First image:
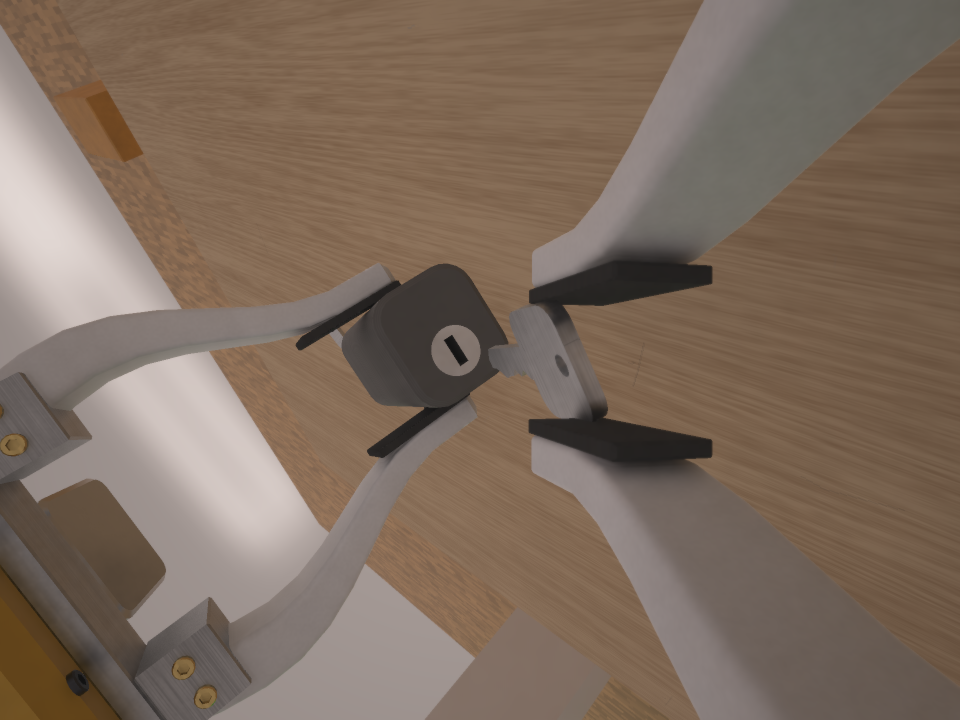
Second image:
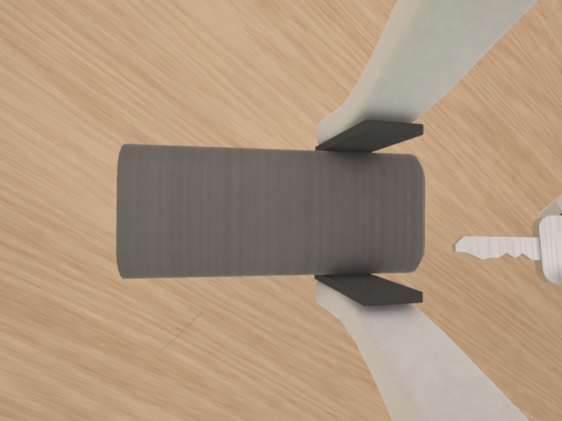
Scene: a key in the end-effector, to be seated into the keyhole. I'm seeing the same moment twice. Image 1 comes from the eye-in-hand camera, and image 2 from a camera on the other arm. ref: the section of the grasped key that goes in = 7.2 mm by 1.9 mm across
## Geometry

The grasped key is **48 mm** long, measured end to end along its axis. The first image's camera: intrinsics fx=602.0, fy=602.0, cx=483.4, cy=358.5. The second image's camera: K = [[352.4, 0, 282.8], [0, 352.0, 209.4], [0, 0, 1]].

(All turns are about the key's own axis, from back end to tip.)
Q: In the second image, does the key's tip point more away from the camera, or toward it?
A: Toward
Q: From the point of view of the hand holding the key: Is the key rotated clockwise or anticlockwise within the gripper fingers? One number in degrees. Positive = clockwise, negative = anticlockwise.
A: -26
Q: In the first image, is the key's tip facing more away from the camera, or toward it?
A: Away
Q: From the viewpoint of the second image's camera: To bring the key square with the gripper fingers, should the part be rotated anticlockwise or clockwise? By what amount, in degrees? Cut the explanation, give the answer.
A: Anticlockwise, 26°
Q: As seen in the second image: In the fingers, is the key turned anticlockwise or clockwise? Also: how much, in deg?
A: Clockwise, 26°
